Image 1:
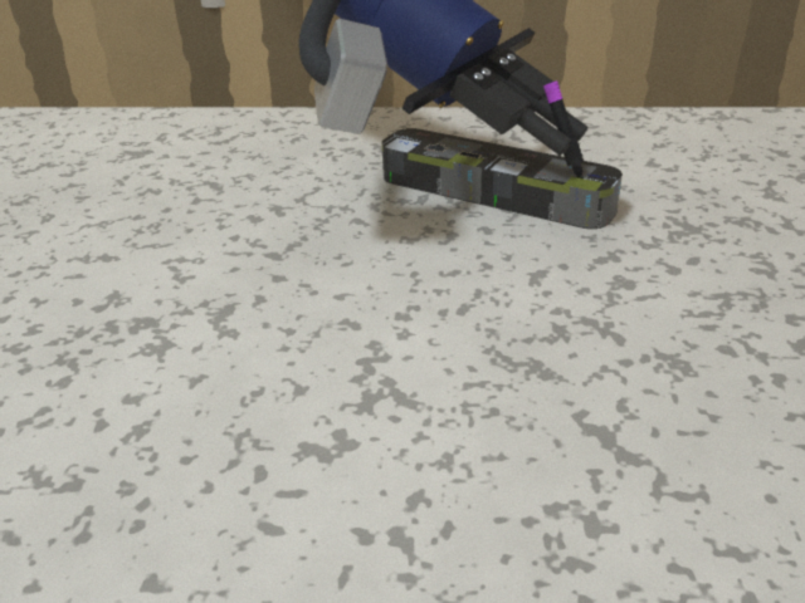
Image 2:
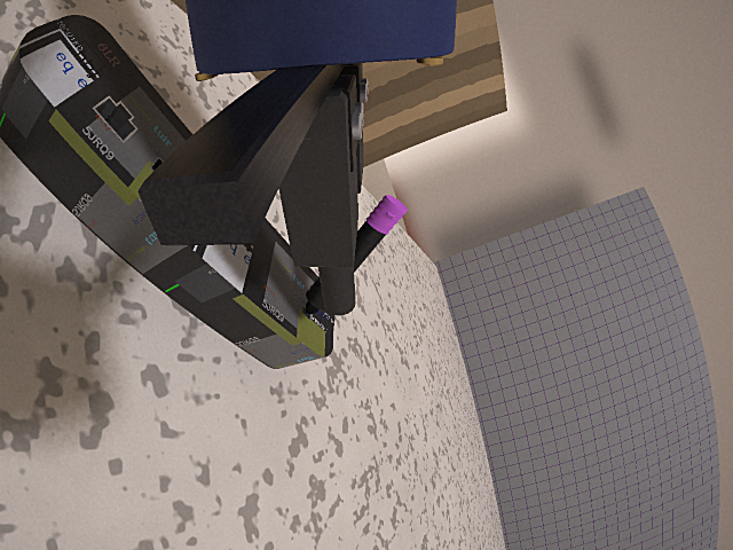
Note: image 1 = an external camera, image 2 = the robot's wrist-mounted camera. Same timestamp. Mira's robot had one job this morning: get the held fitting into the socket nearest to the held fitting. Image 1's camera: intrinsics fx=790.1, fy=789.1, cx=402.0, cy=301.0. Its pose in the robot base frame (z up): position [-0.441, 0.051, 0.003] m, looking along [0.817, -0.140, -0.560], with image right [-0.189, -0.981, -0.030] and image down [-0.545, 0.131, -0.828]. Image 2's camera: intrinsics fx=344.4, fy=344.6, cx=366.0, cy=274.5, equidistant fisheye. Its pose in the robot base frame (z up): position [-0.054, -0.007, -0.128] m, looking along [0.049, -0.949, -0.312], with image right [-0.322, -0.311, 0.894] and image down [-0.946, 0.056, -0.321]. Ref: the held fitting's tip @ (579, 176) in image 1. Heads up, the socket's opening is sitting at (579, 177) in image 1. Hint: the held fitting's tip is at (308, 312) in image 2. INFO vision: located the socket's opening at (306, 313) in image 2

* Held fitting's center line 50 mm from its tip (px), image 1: (552, 90)
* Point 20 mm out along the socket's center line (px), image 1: (583, 144)
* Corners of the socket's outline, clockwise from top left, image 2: (303, 305), (310, 313), (310, 319), (302, 312)
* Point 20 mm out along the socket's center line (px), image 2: (353, 297)
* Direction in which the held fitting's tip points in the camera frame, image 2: [-0.57, 0.66, 0.48]
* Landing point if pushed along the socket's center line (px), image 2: (306, 312)
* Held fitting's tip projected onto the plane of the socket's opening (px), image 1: (579, 177)

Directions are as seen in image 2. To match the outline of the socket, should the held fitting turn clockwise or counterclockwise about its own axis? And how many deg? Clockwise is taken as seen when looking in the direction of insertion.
Can't tell exactly from this view: probably between 25° clockwise and 12° counterclockwise. I'd look again from closer, or from another side.

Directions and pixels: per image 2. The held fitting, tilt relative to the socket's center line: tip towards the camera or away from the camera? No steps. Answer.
Away

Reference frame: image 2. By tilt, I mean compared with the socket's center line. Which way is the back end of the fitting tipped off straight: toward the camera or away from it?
The back end is tipped toward the camera.

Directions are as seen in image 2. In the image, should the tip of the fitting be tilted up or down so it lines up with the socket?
up

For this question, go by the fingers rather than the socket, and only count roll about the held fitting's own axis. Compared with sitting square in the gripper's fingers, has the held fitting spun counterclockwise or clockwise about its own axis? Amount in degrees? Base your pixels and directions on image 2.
Unclear from this view: somewhere between 18° clockwise and 20° counterclockwise. I'd look again from closer, or from another side.
